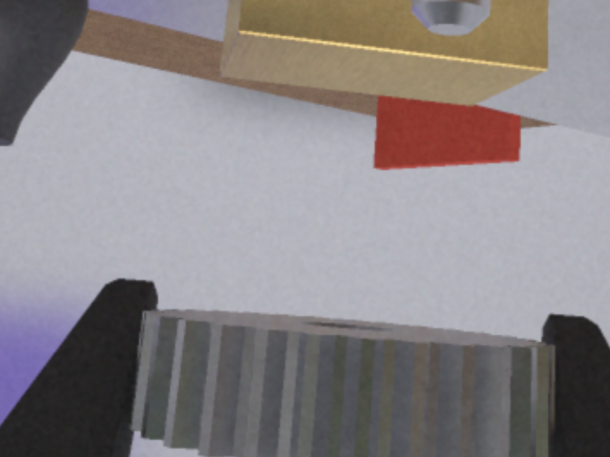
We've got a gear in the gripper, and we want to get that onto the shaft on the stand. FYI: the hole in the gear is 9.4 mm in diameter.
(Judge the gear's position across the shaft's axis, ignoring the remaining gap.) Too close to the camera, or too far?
Too far.
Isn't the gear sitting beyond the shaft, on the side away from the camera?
Yes
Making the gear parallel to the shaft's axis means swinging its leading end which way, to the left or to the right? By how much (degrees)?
0°
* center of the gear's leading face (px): (347, 326)
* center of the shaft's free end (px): (449, 29)
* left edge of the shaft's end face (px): (428, 28)
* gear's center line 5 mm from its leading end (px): (343, 382)
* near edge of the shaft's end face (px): (450, 24)
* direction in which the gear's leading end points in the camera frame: [0.08, -0.95, 0.29]
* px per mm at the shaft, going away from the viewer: 2.7
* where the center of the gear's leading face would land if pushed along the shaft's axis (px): (367, 44)
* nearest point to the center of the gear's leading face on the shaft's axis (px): (435, 337)
